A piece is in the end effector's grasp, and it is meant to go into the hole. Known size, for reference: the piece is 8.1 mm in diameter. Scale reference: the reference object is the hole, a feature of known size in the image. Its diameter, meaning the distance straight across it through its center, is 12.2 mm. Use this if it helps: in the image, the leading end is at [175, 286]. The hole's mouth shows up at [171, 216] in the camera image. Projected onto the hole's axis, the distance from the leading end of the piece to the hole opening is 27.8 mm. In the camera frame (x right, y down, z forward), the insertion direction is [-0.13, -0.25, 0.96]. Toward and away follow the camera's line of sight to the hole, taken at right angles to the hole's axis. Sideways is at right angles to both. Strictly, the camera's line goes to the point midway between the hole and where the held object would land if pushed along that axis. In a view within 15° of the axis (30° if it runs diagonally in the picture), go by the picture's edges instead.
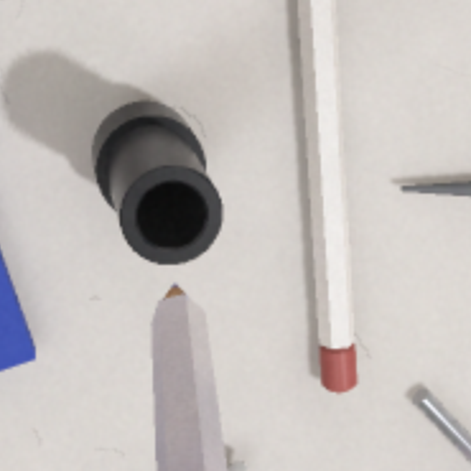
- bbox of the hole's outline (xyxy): [137, 182, 206, 249]
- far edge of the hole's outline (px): [184, 246]
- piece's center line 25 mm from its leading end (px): [181, 359]
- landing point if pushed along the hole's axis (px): [155, 233]
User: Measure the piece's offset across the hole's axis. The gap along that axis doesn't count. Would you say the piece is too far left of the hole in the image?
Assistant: Yes
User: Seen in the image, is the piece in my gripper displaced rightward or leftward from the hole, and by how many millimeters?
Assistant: Leftward, 3.8 mm
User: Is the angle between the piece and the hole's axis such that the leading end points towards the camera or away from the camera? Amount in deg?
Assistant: towards, 1°
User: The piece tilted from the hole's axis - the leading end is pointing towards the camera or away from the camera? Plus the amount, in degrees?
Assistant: towards, 1°
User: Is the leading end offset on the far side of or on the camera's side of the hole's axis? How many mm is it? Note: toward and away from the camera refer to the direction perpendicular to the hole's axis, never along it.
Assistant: far side, 1.8 mm
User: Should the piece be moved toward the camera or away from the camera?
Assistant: toward the camera
